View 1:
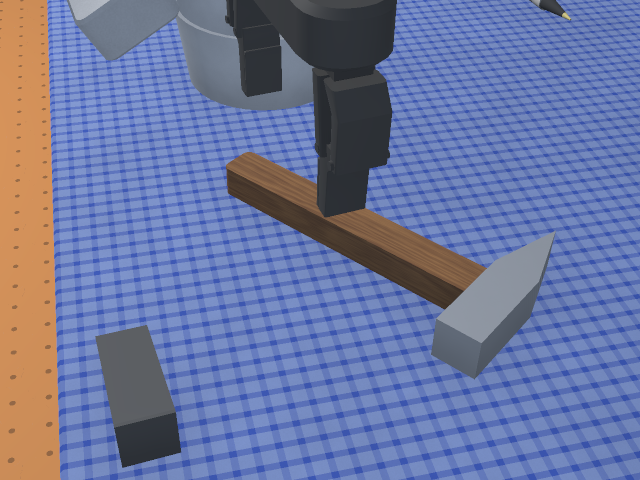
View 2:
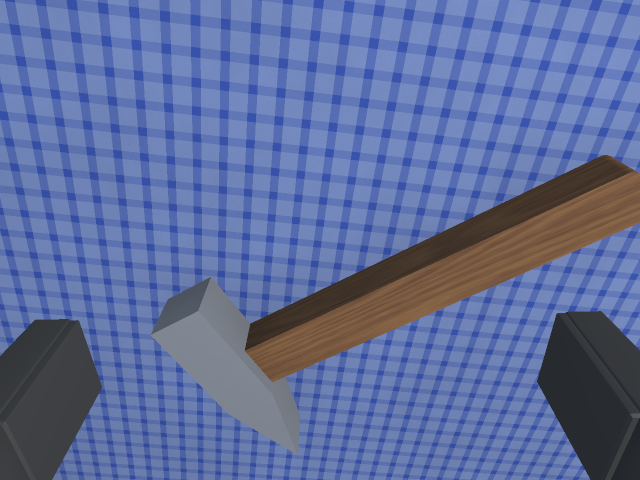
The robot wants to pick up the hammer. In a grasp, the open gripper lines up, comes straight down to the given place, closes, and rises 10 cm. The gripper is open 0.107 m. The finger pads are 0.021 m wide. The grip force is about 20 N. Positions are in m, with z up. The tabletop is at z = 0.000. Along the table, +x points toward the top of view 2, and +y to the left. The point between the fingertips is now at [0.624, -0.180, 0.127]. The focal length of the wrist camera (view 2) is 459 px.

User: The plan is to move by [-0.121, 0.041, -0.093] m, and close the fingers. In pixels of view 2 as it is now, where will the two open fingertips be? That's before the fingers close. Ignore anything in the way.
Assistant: [145, 401] and [342, 398]

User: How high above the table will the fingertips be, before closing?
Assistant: 0.034 m

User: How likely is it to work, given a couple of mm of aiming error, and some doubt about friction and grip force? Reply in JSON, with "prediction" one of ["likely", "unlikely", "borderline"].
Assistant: {"prediction": "unlikely"}
